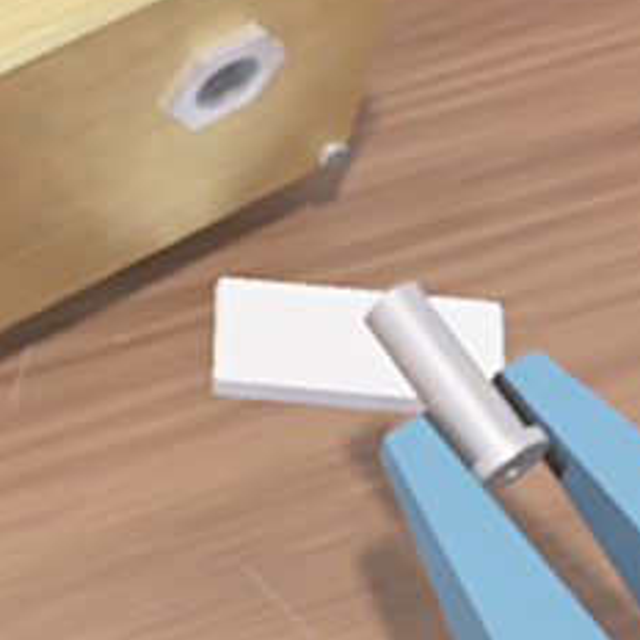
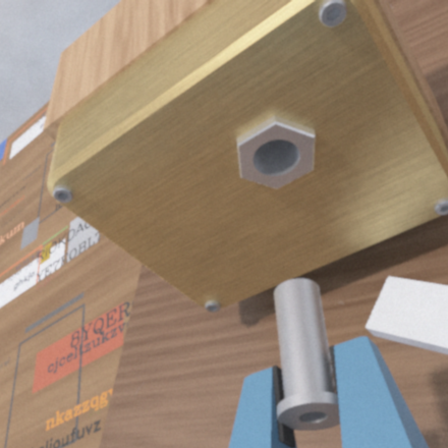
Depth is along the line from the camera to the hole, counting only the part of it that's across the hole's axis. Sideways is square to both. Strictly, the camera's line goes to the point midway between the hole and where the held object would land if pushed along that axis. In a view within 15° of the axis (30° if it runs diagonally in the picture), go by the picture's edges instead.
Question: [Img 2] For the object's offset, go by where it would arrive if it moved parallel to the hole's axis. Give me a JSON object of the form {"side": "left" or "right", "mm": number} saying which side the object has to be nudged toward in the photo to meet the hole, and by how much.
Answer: {"side": "left", "mm": 0.7}
